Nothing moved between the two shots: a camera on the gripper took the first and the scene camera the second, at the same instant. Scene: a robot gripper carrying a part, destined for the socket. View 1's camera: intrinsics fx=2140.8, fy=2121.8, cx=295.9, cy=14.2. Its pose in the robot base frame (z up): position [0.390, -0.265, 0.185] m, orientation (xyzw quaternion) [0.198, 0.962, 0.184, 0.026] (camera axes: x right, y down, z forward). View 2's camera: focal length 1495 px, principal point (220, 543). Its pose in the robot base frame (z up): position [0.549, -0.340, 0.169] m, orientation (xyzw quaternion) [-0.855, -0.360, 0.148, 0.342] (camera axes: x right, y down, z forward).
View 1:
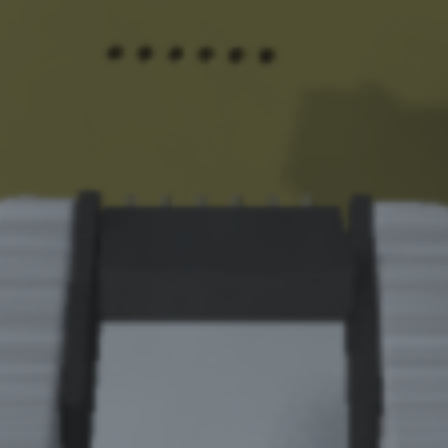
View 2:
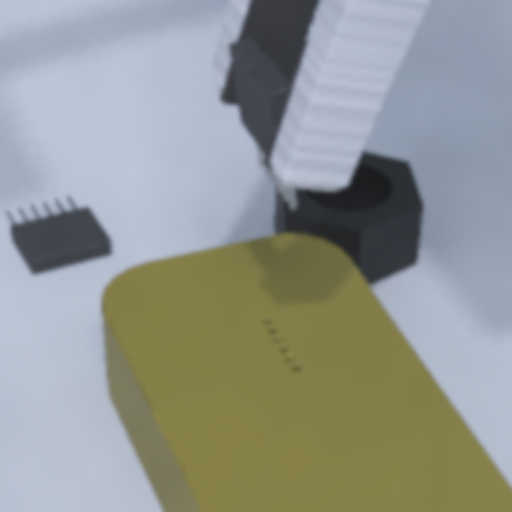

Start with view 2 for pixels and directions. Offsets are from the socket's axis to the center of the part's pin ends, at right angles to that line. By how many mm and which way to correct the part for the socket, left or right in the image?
1.2 mm right
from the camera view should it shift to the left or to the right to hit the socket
to the right
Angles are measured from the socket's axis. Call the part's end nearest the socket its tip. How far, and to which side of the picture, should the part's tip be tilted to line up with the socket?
8.3° to the left
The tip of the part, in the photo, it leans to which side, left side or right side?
right
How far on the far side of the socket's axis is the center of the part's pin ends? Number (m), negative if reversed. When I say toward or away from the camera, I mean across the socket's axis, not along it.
0.0023
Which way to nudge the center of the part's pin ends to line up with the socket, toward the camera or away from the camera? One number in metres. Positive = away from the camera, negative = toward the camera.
-0.0023
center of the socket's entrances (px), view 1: (191, 55)
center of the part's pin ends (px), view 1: (219, 200)
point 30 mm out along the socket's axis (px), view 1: (182, 215)
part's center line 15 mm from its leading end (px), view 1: (225, 272)
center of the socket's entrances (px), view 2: (280, 344)
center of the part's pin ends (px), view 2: (277, 185)
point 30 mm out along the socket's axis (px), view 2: (285, 181)
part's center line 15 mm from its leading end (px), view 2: (264, 94)
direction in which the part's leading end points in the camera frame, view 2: [0.15, 0.67, 0.72]
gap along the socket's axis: 0.0278 m
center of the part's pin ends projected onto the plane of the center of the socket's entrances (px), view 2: (273, 335)
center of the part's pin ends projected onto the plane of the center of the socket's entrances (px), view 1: (222, 53)
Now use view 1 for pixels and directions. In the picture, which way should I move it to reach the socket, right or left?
left
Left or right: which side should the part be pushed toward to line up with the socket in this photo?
left
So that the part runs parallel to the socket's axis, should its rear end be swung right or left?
left
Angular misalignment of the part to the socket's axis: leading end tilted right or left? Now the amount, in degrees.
left, 1.7°
